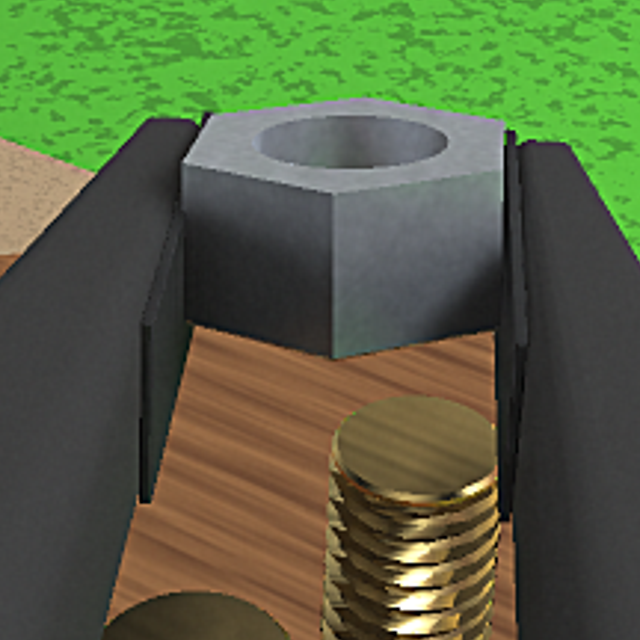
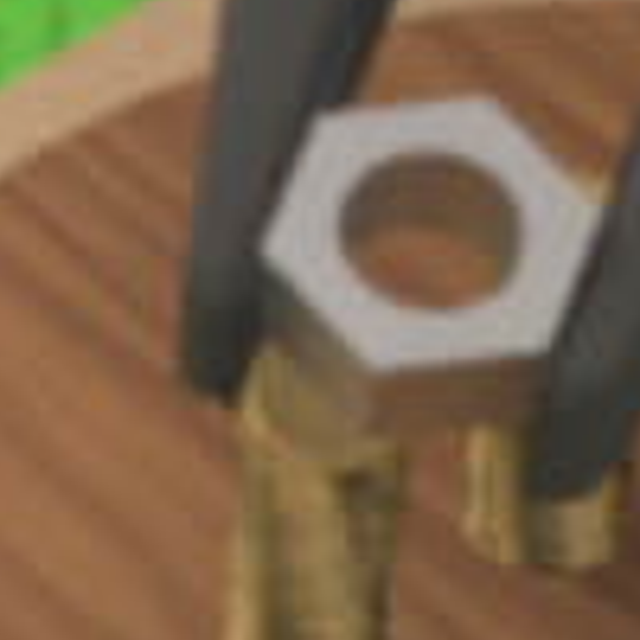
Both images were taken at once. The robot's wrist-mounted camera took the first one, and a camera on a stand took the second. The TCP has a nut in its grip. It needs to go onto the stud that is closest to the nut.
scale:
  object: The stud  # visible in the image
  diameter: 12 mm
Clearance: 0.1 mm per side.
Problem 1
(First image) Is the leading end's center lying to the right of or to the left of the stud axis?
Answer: left

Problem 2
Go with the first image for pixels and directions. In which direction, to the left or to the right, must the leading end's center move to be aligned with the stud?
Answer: right

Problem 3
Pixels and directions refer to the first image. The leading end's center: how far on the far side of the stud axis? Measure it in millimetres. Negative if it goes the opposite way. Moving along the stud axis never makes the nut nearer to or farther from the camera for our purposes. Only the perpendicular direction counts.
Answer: -0.4

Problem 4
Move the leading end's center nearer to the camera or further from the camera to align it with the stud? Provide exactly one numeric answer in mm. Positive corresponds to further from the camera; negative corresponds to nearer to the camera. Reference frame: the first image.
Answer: 0.4

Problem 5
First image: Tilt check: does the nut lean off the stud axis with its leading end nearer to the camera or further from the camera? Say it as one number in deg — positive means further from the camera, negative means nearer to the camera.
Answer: -10.9

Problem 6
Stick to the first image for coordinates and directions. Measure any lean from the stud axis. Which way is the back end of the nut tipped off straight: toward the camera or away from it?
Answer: The back end is tipped away from the camera.

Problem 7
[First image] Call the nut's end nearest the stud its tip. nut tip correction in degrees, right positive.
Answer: -3.1

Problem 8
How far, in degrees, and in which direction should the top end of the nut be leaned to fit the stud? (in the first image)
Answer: 3.1° to the right
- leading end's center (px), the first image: [349, 296]
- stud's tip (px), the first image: [419, 443]
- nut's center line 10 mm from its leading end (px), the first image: [350, 143]
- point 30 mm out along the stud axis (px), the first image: [451, 25]
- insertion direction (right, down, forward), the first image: [-0.08, 0.93, 0.35]
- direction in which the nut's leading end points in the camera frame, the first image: [-0.02, 0.99, 0.17]
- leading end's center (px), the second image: [419, 308]
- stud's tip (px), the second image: [332, 398]
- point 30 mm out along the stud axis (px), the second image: [363, 97]
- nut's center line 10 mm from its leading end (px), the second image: [431, 232]
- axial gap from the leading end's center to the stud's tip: 11.1 mm
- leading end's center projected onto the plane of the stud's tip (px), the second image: [406, 414]
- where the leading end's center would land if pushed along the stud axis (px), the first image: [341, 442]

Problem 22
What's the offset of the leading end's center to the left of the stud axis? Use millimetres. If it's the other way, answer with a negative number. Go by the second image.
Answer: -5.1

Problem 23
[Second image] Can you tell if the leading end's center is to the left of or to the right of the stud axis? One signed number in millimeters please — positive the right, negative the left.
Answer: 5.1
